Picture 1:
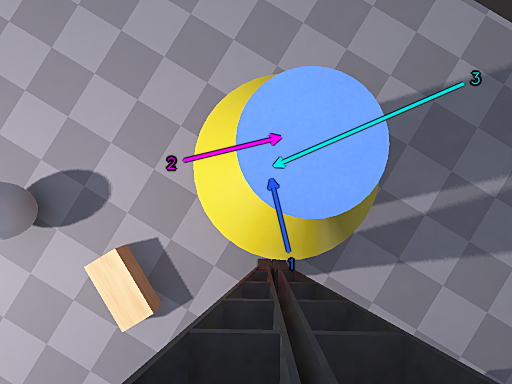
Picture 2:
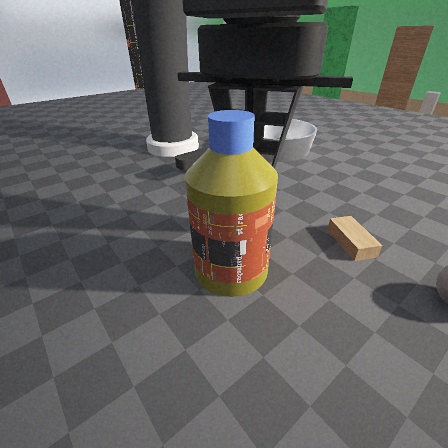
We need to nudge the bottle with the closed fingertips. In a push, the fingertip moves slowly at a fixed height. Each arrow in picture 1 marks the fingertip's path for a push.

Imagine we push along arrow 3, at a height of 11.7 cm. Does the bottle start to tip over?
Yes

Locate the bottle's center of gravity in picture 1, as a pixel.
[277, 175]
